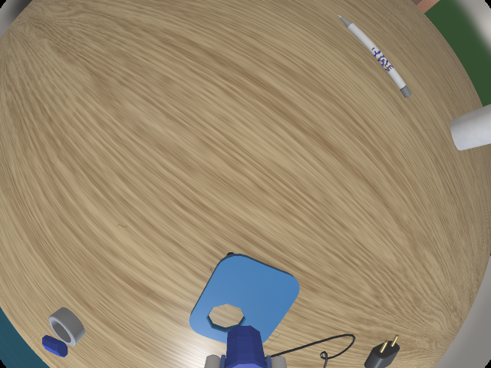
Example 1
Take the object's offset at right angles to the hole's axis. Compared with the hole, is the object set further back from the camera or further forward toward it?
Further back

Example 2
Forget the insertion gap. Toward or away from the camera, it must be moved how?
Toward the camera

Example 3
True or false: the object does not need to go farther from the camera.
True

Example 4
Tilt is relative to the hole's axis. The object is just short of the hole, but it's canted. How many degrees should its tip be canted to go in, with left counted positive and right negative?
+4°

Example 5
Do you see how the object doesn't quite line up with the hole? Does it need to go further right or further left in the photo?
It needs to go further left.
